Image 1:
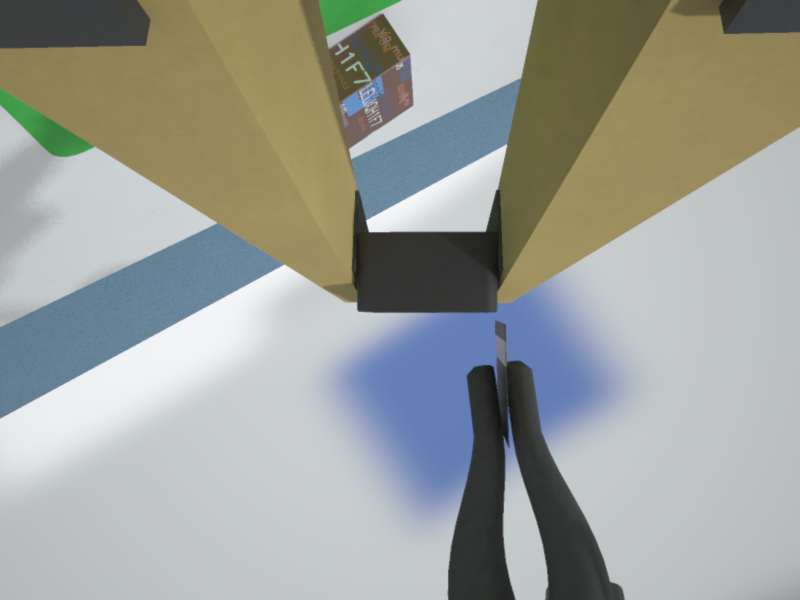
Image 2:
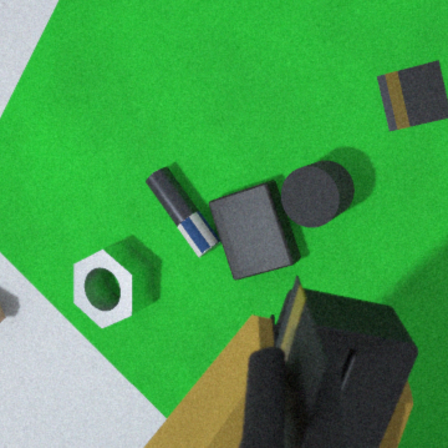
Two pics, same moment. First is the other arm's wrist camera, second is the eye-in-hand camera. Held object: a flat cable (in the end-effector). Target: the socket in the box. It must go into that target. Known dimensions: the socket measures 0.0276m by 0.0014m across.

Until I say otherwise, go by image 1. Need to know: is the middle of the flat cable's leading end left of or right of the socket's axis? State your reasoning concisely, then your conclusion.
Leading end at [499, 322], socket at [431, 312]
Gap along the axis ≈ 2.3 mm
Pushed straight in, it lands at [499, 313]
Its miss has a component of 68.3 px right
Scale that way ≈ 4.05 px/mm
Offset = 68.3 / 4.05 = 16.9 mm
Answer: Right

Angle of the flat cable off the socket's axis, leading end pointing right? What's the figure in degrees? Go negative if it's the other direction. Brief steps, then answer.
Leading end at [499, 322]
20 mm back along its center line: [502, 398]
If it were straight, that would be at [499, 398]
The difference has a component of 2.6 px right
At about 3.88 px/mm, that's 2.6 / 3.88 = 0.7 mm
Its tail end leans asin(0.7 / 20) = 2° that way, so its leading end points left
Answer: -2

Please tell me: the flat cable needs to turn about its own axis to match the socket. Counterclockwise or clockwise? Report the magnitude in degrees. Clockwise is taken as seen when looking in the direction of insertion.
2° clockwise

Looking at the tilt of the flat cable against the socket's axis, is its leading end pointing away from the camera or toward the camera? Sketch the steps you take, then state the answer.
Leading end at [499, 322]
20 mm back along its center line: [502, 398]
If it were straight, that would be at [499, 398]
The difference has a component of 0.4 px away from the camera
At about 0.62 px/mm, that's 0.4 / 0.62 = 0.6 mm
Its tail end leans asin(0.6 / 20) = 2° that way, so its leading end points toward the camera
Answer: Toward

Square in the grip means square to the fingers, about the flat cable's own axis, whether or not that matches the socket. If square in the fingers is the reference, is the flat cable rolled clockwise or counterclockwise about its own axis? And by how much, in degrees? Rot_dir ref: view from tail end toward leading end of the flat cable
15° clockwise

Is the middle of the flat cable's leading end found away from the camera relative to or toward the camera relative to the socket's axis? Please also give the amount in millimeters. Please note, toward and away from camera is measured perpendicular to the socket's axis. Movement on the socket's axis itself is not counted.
17.1 mm away

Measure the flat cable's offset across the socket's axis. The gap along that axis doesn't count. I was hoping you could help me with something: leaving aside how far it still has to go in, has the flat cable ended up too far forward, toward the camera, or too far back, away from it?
back
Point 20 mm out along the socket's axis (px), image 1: [431, 398]
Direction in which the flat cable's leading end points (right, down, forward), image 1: [-0.03, -1.00, 0.00]
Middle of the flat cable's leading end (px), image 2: [280, 333]
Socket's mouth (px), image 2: [333, 402]
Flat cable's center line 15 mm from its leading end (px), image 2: [290, 379]
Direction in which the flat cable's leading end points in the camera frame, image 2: [-0.15, -0.26, 0.95]
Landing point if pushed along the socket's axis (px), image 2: [278, 327]
